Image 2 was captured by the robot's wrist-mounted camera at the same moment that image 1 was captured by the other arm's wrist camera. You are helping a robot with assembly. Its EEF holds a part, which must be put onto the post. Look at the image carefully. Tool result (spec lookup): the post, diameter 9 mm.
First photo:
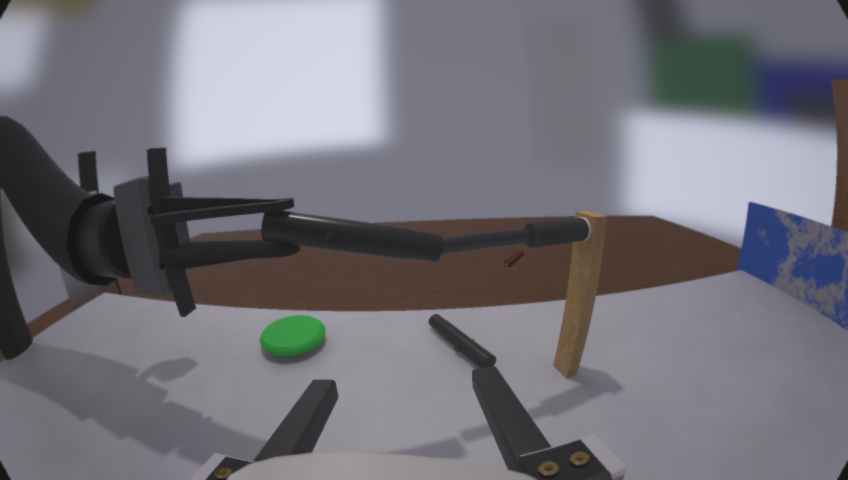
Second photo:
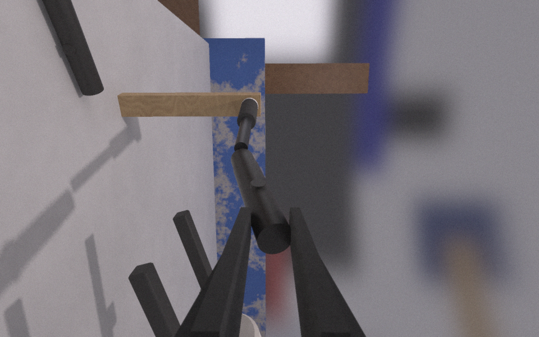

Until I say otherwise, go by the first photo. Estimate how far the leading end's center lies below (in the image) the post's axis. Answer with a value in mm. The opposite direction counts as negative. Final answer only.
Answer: 1.1

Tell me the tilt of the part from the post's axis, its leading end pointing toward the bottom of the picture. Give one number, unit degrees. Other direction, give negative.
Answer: 13.4

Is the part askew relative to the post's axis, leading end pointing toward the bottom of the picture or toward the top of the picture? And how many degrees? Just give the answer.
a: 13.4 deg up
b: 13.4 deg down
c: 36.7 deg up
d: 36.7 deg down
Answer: b

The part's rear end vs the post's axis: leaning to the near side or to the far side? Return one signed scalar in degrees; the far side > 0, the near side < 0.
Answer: -3.3

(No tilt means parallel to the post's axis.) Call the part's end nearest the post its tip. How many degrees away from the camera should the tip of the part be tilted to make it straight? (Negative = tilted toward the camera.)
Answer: -3.3°

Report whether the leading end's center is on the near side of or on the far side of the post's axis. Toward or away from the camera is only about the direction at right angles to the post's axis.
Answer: Near side
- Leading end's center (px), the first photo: [437, 248]
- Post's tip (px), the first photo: [440, 245]
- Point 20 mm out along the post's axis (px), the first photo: [403, 249]
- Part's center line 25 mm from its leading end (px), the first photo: [389, 241]
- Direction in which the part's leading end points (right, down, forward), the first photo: [0.96, 0.13, 0.26]
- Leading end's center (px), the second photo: [242, 158]
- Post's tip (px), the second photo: [240, 148]
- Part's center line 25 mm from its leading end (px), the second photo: [248, 175]
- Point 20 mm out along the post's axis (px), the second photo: [238, 161]
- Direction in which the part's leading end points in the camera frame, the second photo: [-0.22, -0.42, 0.88]
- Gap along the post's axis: 3.2 mm
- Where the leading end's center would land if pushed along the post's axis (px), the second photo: [242, 156]
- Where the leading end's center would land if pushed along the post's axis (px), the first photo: [444, 247]

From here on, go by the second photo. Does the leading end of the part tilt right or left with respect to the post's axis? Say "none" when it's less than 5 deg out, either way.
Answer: Left

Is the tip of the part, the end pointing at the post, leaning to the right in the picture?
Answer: No
